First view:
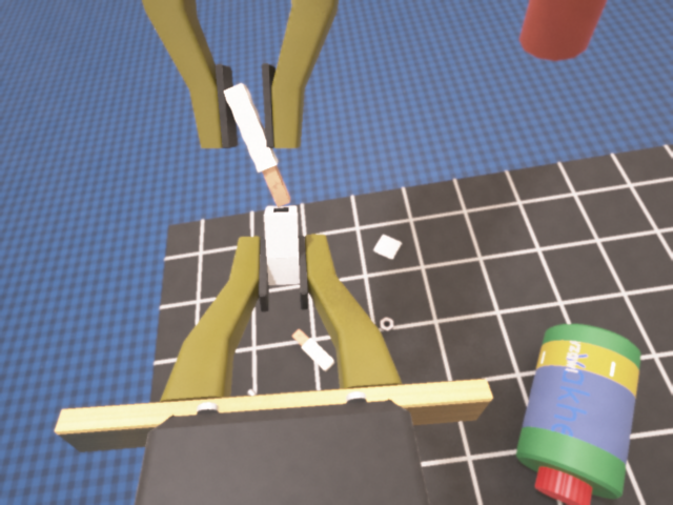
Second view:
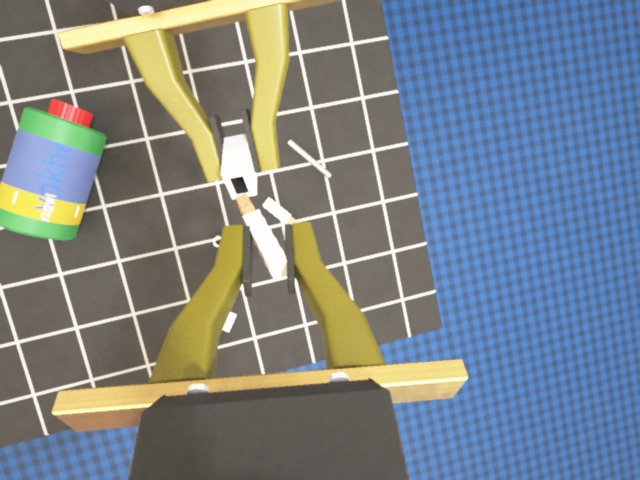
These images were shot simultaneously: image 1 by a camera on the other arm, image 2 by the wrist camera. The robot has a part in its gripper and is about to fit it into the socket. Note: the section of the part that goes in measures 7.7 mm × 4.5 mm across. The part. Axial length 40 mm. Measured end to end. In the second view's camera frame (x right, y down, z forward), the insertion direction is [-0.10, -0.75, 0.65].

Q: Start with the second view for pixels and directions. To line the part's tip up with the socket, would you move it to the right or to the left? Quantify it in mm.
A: Left, 2 mm
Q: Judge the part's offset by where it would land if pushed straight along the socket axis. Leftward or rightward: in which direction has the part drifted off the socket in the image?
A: Rightward
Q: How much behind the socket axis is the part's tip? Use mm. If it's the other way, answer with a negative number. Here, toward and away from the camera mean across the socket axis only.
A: 8
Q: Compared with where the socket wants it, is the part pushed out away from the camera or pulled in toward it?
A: Pushed out
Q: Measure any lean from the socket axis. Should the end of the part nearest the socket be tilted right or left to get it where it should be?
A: right
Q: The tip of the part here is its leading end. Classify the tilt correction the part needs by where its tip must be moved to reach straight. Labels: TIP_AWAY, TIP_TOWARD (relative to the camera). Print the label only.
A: TIP_TOWARD
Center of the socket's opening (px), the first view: (281, 210)
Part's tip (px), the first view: (284, 202)
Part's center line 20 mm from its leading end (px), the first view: (260, 147)
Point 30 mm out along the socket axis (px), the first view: (276, 114)
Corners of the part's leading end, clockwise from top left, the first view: (278, 202), (290, 198), (289, 202), (277, 207)
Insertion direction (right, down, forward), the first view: [0.01, 0.96, 0.29]
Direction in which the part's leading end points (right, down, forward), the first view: [0.35, 0.88, 0.32]
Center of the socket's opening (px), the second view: (239, 185)
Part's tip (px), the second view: (243, 202)
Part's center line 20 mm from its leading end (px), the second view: (260, 233)
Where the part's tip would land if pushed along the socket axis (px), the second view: (243, 200)
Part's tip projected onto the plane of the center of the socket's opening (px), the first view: (284, 205)
